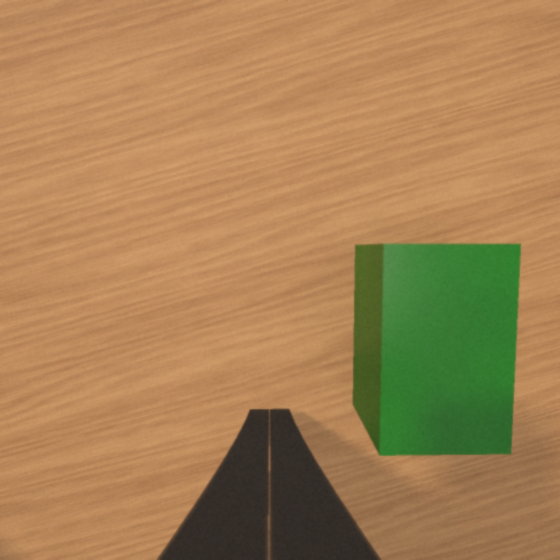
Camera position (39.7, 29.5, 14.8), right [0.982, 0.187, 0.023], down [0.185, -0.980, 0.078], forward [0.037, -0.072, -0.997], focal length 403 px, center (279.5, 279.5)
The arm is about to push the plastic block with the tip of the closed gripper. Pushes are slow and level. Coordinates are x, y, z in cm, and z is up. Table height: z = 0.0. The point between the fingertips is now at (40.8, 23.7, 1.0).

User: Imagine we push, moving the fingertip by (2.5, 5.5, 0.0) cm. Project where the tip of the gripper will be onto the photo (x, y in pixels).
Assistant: (370, 275)

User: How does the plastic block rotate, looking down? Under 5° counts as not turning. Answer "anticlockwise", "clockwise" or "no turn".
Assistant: clockwise

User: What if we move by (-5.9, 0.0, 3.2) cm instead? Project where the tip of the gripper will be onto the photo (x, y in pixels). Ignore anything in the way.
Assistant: (54, 427)

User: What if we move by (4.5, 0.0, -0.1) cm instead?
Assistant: (391, 436)

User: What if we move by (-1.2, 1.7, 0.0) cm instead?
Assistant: (243, 364)
